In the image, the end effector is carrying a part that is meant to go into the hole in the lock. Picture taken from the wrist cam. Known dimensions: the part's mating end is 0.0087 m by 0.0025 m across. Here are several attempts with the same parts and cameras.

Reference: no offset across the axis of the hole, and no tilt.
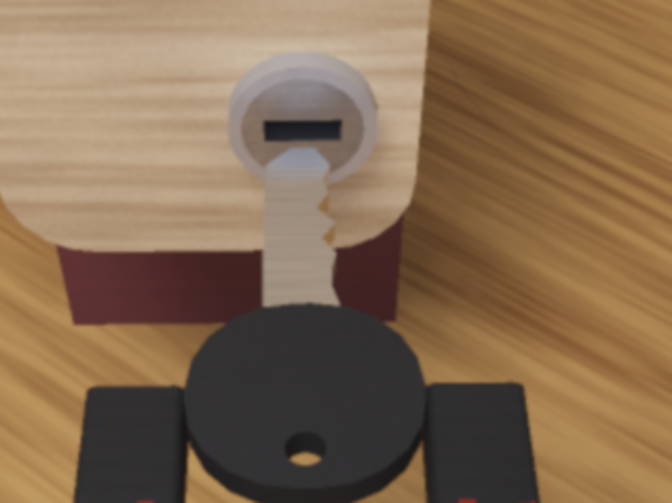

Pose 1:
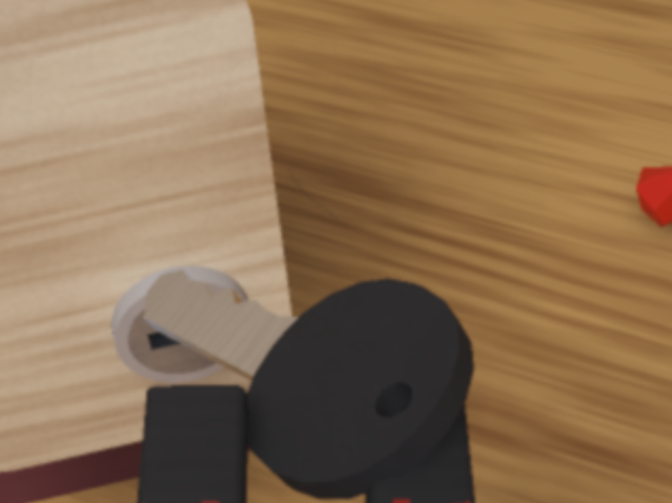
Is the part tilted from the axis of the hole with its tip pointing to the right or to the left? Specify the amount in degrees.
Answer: Left, 27°

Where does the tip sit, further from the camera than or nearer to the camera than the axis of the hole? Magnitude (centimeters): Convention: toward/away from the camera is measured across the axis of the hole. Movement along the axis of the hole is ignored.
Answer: Nearer, 1.0 cm

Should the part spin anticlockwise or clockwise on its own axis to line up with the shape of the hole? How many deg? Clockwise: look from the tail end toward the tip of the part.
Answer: Clockwise, 24°

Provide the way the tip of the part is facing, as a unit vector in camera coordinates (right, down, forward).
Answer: [-0.60, -0.37, 0.71]

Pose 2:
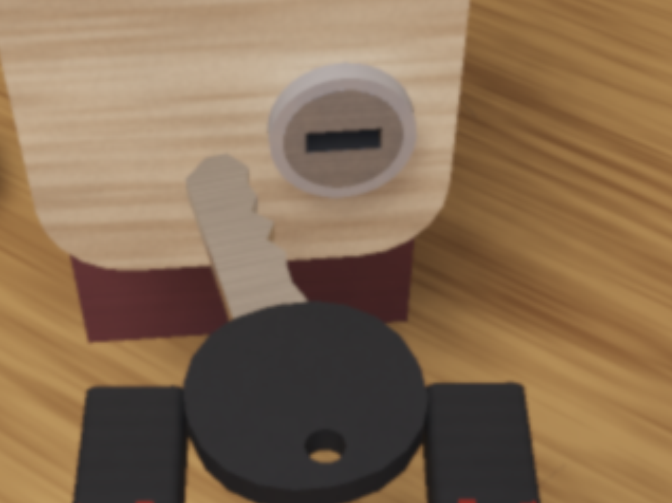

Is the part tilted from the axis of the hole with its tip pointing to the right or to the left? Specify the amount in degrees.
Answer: Left, 11°

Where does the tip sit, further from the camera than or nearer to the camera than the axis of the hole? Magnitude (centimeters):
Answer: Nearer, 0.3 cm

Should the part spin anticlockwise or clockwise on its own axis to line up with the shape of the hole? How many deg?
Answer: 0°

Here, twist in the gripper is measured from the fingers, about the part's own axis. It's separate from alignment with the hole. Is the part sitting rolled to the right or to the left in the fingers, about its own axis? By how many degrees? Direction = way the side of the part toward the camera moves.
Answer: 0°

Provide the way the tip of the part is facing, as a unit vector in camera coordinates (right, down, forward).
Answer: [-0.27, -0.78, 0.57]

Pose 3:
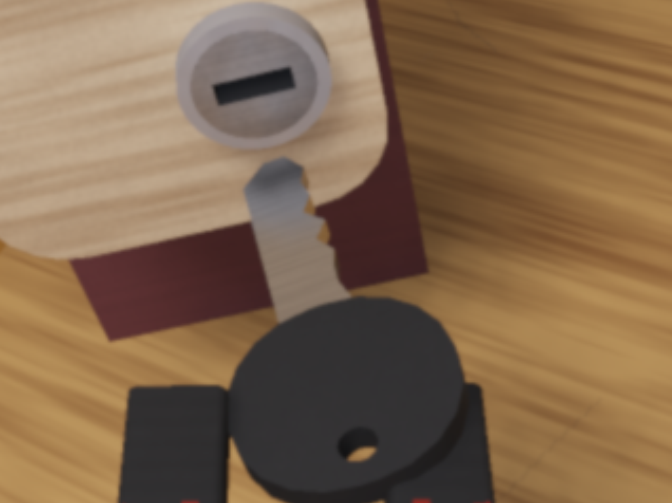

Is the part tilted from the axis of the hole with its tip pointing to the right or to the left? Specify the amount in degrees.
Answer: Left, 7°

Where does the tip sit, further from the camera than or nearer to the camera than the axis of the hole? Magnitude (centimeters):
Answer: Further, 0.8 cm

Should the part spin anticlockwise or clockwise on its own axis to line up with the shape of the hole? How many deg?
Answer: Clockwise, 3°

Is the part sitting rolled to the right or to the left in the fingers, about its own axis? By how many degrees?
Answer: Left, 15°

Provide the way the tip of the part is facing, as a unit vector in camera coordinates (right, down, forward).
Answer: [-0.19, -0.77, 0.61]

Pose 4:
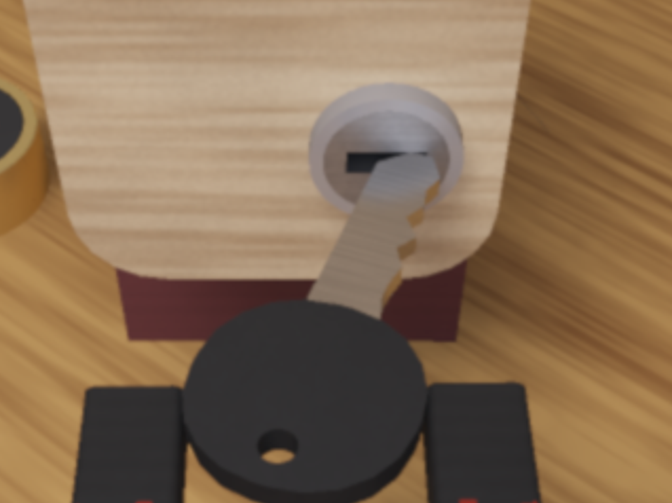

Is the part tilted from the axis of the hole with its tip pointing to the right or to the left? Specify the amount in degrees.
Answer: Right, 21°

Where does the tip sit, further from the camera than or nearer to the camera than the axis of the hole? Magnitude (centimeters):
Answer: 0.0 cm

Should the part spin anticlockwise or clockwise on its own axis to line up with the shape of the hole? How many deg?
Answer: 0°

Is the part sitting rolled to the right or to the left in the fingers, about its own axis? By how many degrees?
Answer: 0°

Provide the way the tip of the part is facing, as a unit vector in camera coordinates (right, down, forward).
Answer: [0.37, -0.77, 0.52]
